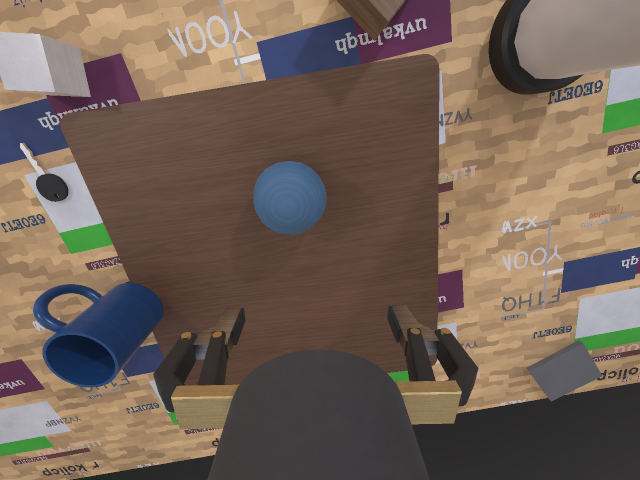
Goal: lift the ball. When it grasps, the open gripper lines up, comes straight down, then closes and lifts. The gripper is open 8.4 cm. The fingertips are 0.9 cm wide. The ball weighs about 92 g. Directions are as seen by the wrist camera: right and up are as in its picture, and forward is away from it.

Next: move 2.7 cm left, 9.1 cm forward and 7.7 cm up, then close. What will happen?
It's held firmly, and lifts cleanly.

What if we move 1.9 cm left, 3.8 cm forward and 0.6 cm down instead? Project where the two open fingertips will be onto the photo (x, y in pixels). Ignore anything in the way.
(232, 308) and (348, 306)

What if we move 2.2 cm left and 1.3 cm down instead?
(207, 336) and (350, 334)

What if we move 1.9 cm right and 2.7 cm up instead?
(276, 267) and (419, 265)

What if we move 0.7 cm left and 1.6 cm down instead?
(233, 341) and (376, 338)

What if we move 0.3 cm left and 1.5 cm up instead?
(239, 289) and (382, 287)

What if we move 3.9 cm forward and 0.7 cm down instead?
(259, 309) and (374, 307)

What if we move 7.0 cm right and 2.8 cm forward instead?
(358, 303) and (479, 301)
